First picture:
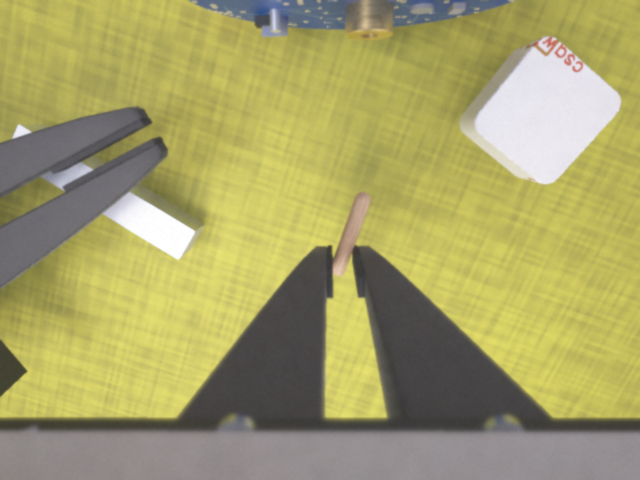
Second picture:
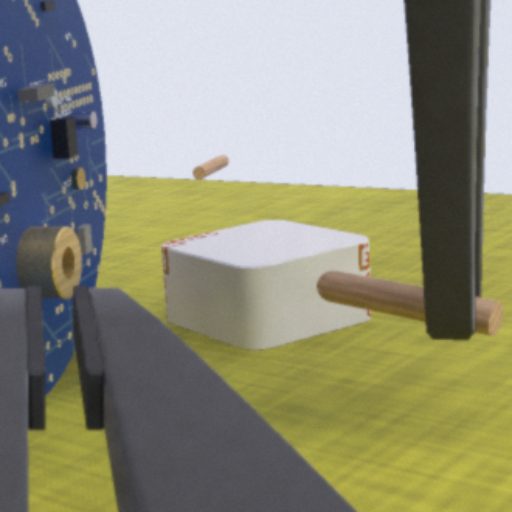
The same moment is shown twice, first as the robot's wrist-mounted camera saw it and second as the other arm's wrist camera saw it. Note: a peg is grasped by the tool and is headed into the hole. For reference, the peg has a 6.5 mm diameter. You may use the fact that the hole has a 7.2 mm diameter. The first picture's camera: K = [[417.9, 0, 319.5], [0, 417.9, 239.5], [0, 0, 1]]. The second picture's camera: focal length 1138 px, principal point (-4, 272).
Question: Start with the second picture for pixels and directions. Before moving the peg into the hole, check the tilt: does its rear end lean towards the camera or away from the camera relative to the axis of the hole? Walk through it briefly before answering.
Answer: If it were straight, the peg would be seen about 79° from end-on
It's seen about 63° from end-on
Its rear end leans 79 - 63 = 16° towards the camera, so its tip points away from the camera
=> Towards
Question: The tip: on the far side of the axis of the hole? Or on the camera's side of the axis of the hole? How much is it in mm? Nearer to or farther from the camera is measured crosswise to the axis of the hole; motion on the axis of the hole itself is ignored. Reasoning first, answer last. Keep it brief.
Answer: The second picture: tip at (319, 283), hole at (68, 262)
The first picture: tip at (365, 192), hole at (369, 35)
Let g be the gap along the axis, d the offset away from the second picture's camera, and s the offset downward in the second picture
s ≈ 3.8 mm
In the second picture it looks 50.8 mm out along the axis: 0.92 g + 0.39 d = 50.8
In the first picture it looks -0.8 mm across the axis (right is positive): 0.94 d - 0.33 s = -0.8
Solving: g = 55.0 mm, d = 0.5 mm
=> 0.5 mm to the far side
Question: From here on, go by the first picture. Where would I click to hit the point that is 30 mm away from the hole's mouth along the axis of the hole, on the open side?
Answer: (368, 125)
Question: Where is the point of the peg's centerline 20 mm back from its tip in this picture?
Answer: (348, 238)
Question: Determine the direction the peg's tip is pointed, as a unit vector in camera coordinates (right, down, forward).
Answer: [0.30, -0.89, -0.33]
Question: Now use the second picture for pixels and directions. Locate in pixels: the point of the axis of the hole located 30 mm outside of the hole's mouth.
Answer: (198, 263)
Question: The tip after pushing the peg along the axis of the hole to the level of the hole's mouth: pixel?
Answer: (69, 279)
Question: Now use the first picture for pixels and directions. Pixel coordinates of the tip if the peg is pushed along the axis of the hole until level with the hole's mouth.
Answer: (367, 38)
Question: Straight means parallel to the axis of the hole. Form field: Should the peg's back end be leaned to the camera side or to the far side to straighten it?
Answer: The back end should be leaned 4° to the camera side.
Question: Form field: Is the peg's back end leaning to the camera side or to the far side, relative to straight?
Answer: The back end leans 4° to the far side.
